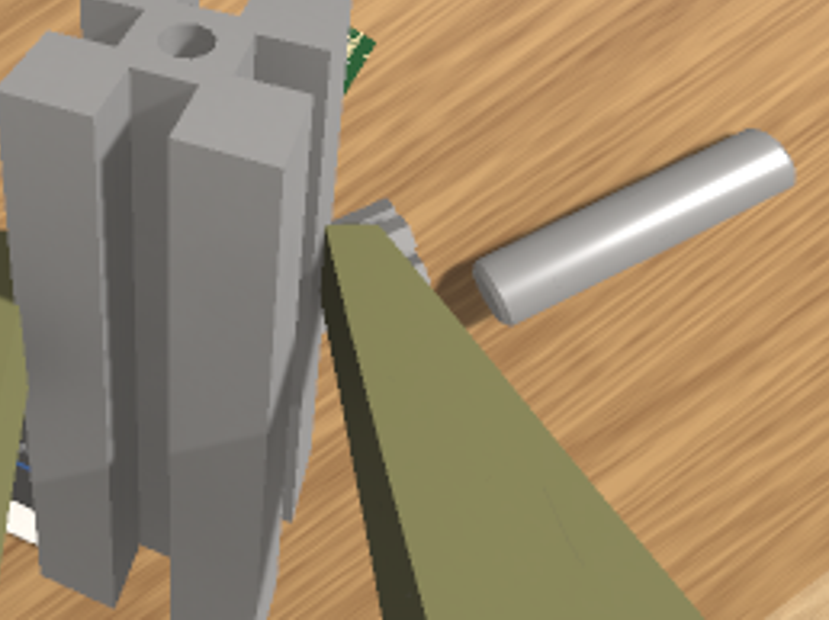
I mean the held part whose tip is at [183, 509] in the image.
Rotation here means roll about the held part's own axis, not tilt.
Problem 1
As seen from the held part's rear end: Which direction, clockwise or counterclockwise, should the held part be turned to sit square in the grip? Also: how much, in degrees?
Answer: counterclockwise, 22.0°

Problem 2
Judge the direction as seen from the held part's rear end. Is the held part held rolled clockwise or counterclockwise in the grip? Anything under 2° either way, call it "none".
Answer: clockwise

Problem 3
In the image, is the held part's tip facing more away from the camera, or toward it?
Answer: away

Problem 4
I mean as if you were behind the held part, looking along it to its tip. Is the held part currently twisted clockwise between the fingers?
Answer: yes

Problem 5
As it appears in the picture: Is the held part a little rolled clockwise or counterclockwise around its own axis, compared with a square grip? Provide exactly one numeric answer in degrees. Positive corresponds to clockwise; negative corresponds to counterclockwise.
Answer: 22.0
